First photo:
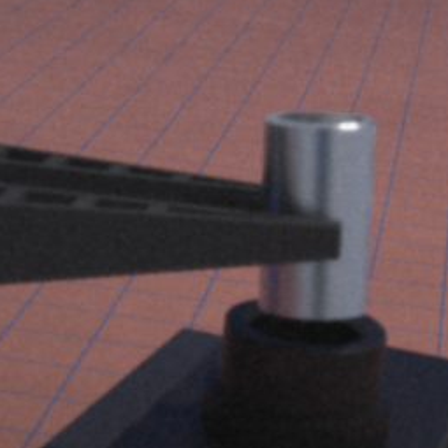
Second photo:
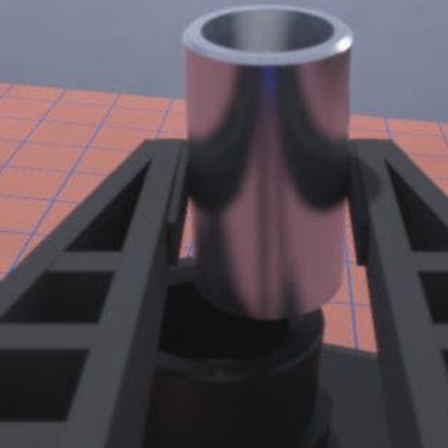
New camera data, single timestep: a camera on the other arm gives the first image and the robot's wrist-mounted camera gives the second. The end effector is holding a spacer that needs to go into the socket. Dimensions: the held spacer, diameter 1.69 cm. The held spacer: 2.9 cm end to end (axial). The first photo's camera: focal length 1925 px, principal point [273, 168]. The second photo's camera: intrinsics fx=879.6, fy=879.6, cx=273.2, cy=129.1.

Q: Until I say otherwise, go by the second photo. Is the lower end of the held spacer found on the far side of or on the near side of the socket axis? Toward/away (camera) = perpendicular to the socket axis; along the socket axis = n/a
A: Far side

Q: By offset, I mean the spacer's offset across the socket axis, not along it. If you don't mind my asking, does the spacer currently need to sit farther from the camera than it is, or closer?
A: closer

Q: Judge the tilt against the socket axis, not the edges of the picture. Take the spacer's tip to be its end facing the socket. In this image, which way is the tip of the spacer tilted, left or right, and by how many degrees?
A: Right, 5 degrees

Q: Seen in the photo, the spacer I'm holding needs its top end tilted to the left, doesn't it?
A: No

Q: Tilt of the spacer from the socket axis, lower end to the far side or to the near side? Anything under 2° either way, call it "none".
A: Far side

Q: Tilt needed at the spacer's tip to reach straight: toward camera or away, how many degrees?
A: Toward, 5°

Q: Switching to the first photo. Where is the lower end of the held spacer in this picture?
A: [313, 306]

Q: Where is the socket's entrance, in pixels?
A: [306, 322]

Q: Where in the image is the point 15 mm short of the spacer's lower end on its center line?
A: [317, 209]

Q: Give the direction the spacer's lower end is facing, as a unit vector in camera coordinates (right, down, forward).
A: [-0.03, 0.99, 0.15]

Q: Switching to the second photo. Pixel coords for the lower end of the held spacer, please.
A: [268, 272]

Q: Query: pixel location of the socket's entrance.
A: [213, 309]

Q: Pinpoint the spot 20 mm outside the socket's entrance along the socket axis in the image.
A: [225, 145]

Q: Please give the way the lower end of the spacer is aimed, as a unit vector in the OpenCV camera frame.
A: [0.00, 0.90, 0.43]

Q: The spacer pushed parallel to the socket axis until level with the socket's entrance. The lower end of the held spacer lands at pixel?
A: [265, 308]

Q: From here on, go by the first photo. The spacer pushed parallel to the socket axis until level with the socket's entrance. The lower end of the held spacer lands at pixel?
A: [310, 335]
